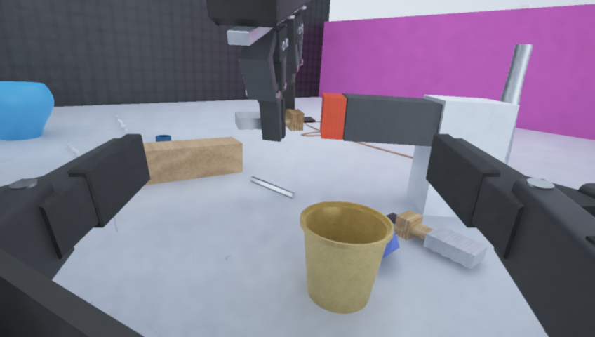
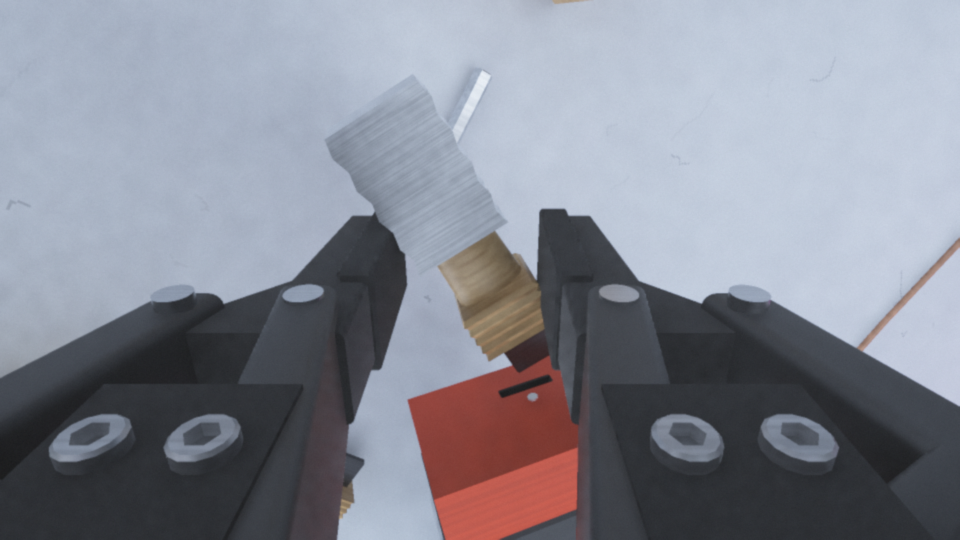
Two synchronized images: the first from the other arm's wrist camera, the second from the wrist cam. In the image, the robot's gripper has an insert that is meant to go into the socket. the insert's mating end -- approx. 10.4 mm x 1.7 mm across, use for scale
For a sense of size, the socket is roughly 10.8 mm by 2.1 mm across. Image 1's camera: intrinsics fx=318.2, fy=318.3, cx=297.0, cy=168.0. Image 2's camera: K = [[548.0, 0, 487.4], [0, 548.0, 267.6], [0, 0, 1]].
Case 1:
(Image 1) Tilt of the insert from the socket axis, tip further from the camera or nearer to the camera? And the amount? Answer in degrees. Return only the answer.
20 deg further
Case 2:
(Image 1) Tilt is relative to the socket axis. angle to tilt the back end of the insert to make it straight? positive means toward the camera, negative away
-20°
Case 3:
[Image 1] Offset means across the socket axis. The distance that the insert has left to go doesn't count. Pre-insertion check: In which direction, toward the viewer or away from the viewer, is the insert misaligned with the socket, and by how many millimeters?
Away from the viewer, 3.7 mm
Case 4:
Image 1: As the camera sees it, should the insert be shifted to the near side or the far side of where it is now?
the near side
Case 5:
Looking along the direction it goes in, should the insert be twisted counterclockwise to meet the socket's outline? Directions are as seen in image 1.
Yes.
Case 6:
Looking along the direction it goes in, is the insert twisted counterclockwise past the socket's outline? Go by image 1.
No.
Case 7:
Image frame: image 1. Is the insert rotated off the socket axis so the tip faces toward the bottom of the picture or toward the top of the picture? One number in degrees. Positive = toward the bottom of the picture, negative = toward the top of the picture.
-4
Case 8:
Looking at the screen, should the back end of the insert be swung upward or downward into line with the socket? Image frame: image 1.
upward
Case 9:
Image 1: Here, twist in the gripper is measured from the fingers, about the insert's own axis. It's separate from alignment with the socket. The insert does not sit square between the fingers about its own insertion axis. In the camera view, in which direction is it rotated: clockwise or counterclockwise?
Counterclockwise
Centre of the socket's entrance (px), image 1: [321, 121]
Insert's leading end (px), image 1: [313, 119]
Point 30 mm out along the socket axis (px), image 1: [281, 118]
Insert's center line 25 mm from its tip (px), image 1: [281, 120]
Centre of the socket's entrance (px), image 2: [525, 385]
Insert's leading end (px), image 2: [539, 358]
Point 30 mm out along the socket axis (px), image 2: [503, 254]
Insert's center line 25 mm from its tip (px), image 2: [477, 265]
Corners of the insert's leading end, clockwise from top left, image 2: [517, 368], [559, 343], [562, 347], [519, 373]
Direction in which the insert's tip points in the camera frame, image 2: [0.49, 0.74, 0.47]
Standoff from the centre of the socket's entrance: 5.7 mm
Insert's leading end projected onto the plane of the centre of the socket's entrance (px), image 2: [543, 380]
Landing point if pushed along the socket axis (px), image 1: [320, 120]
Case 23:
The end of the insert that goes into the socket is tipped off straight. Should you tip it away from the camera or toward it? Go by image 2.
toward
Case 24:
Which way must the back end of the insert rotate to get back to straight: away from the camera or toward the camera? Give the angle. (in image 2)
Away from the camera, 5°
